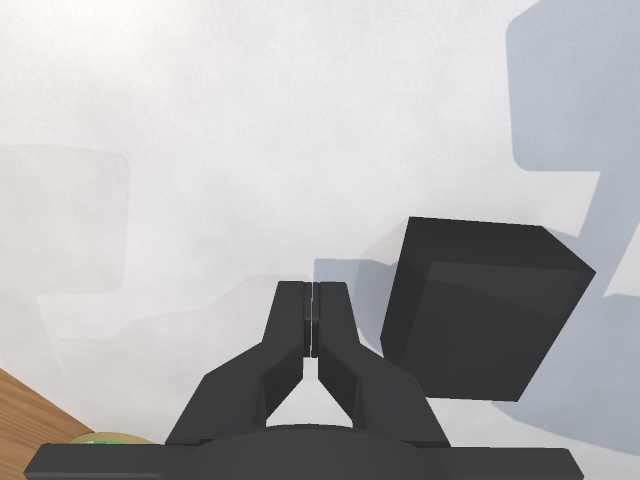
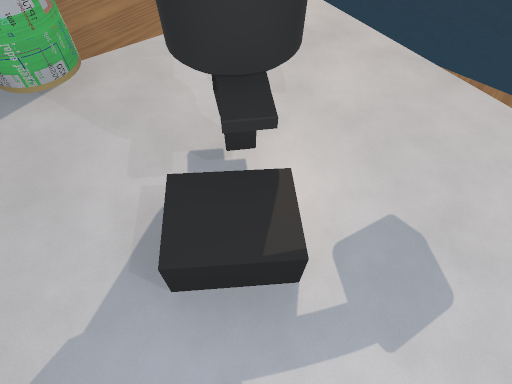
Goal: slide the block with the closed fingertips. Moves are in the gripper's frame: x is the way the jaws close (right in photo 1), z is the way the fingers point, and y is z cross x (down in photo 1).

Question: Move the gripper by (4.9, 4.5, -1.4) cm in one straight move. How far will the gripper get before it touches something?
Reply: About 3.0 cm

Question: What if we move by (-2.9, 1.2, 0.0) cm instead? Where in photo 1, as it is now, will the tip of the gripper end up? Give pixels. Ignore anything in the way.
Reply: (232, 323)

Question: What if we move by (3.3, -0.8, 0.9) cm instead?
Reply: (404, 270)
